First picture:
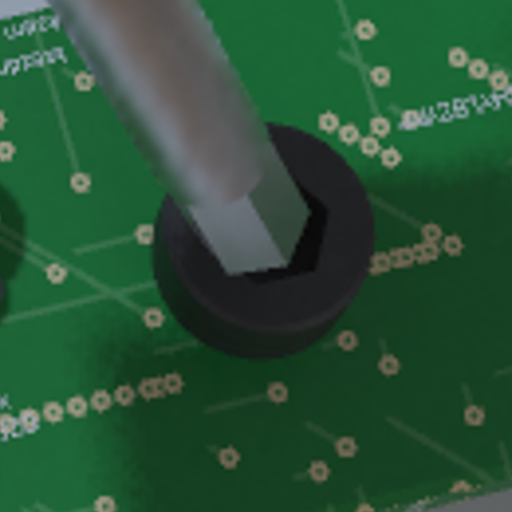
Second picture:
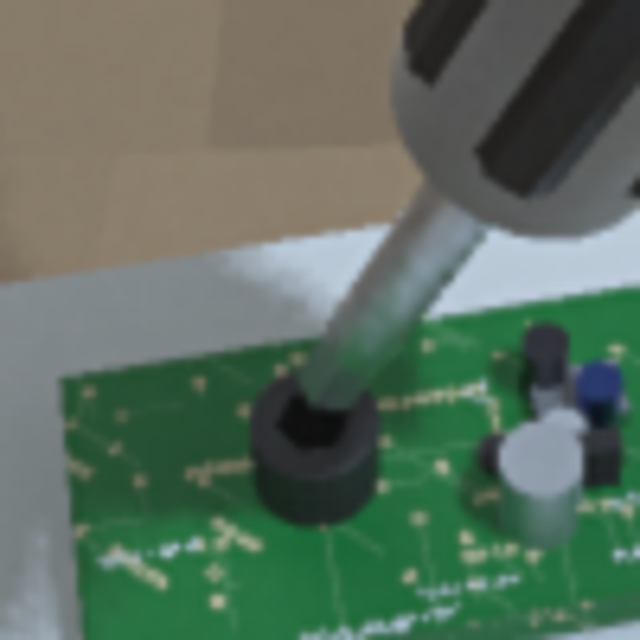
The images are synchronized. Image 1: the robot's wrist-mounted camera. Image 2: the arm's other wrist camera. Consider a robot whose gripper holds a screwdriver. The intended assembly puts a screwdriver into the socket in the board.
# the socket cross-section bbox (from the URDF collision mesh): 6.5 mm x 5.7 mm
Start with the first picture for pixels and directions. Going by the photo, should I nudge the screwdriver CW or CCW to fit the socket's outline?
Nudge it 9.4° CCW.
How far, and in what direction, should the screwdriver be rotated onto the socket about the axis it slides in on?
9.4 degrees counterclockwise
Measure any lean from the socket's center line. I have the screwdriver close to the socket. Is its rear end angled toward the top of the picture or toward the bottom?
Top
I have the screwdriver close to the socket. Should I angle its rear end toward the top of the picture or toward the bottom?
Bottom
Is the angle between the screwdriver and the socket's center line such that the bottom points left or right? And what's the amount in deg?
17.3° right
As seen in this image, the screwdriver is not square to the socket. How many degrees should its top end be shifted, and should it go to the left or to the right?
17.3 degrees, to the right
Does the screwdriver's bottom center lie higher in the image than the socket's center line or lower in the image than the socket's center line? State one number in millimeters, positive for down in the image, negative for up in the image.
0.9
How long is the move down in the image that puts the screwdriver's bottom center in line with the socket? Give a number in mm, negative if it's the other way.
-0.9
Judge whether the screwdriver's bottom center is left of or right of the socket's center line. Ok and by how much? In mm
1.5 mm left
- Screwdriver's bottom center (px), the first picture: (253, 224)
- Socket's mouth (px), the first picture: (269, 225)
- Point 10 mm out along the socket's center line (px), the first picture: (291, 185)
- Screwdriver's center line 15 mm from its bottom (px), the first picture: (186, 110)
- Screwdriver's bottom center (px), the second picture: (330, 379)
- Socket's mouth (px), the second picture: (313, 419)
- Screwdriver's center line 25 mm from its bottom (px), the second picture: (415, 263)
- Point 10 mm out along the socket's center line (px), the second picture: (310, 353)
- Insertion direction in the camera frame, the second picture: [-0.04, 0.71, 0.70]
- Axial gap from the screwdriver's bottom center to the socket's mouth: 4.8 mm
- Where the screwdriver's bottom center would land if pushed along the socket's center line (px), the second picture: (331, 410)
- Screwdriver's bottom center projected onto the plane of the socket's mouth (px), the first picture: (243, 242)
